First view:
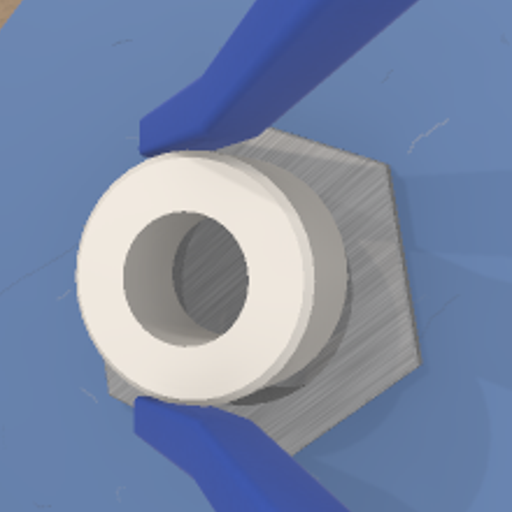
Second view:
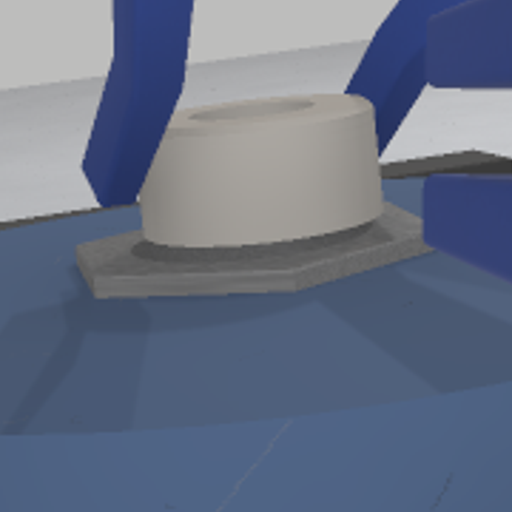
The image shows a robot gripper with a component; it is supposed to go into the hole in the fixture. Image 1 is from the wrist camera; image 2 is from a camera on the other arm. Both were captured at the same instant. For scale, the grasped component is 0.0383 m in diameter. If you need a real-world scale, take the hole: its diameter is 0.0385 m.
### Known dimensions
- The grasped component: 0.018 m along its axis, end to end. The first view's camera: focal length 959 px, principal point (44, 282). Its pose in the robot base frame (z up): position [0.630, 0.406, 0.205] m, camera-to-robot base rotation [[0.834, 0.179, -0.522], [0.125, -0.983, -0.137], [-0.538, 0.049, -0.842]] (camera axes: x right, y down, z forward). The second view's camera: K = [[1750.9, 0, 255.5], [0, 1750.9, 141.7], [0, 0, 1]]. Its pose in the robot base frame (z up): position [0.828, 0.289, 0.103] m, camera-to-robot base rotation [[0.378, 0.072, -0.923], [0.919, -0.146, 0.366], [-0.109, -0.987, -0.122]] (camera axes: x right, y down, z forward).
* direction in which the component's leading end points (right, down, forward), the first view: [0.54, -0.05, 0.84]
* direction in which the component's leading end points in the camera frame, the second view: [0.11, 0.99, 0.12]
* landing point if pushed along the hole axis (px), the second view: (265, 233)
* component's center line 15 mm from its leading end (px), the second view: (253, 128)
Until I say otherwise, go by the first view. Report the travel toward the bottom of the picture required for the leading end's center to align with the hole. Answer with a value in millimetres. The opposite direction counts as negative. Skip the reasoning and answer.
2.6
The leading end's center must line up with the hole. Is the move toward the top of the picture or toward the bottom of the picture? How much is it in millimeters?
down, 2.6 mm
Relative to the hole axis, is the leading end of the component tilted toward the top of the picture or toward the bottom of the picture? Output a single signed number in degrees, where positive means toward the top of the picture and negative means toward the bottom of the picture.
0
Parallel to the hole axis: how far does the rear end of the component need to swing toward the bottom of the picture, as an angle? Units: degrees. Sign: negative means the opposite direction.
0
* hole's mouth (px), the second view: (251, 236)
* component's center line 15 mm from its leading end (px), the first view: (191, 278)
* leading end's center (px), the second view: (263, 221)
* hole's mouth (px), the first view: (234, 289)
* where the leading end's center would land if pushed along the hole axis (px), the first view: (233, 273)
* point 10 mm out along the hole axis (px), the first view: (210, 293)
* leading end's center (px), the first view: (228, 274)
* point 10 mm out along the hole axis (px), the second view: (244, 174)
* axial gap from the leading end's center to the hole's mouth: 1.9 mm
